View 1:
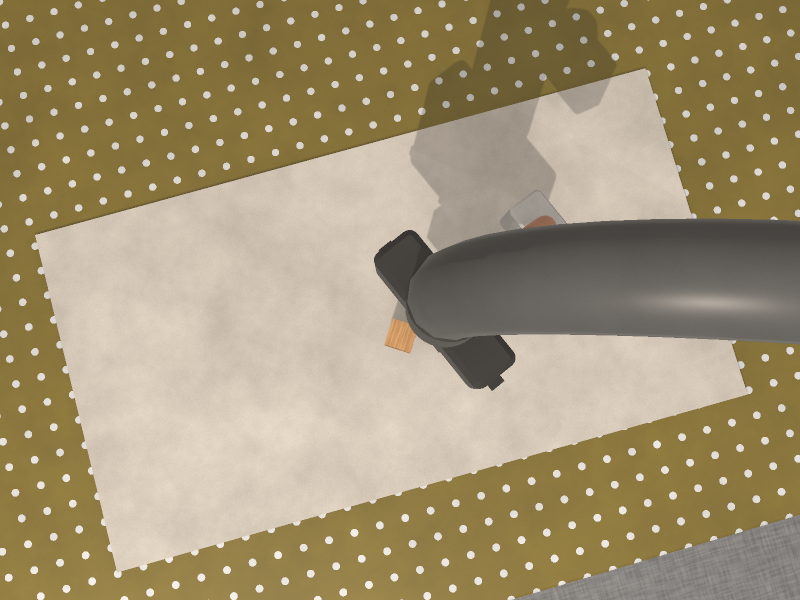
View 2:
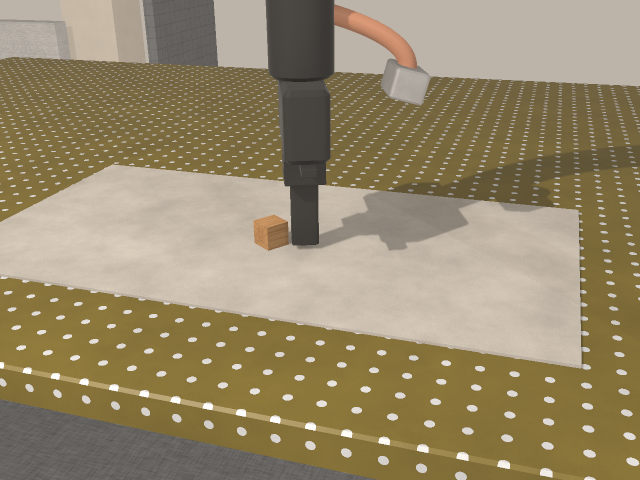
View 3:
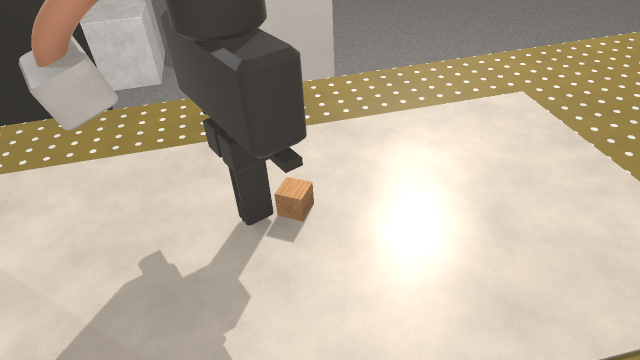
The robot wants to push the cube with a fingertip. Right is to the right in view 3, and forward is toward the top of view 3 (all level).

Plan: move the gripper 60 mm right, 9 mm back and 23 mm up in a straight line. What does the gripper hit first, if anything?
The cube
